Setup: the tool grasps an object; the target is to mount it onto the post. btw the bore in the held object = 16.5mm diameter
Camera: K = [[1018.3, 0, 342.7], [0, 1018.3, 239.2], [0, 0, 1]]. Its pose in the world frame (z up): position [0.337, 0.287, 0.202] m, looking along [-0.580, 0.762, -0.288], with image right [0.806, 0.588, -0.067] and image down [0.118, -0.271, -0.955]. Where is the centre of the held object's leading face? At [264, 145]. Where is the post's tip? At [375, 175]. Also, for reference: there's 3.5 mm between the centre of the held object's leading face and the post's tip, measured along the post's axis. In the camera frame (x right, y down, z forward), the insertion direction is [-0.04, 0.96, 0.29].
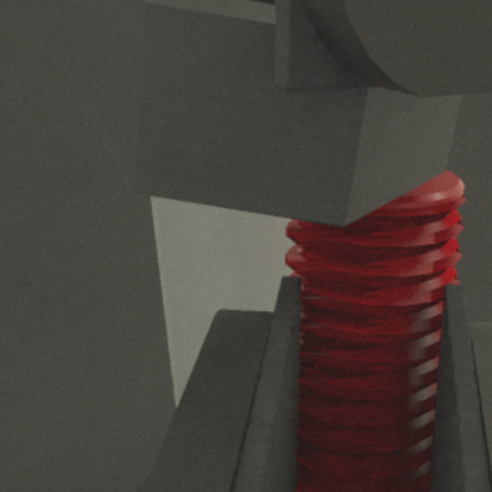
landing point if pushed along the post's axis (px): [263, 187]
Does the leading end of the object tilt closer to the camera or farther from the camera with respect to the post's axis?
farther
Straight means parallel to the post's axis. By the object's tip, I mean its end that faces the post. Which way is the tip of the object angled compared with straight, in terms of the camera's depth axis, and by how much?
Away from the camera, 10°
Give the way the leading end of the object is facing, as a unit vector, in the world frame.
[-0.28, 0.02, -0.96]
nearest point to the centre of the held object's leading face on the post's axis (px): [377, 135]
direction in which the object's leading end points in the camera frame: [-0.15, 0.88, 0.45]
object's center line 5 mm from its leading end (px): [271, 86]
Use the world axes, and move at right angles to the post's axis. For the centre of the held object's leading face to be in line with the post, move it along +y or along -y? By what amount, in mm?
+y, 10.0 mm
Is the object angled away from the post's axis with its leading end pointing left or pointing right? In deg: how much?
left, 6°
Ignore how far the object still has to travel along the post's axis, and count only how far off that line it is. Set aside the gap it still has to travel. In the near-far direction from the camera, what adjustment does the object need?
Move it farther from the camera.
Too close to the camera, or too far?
Too close.
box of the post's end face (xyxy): [292, 157, 459, 197]
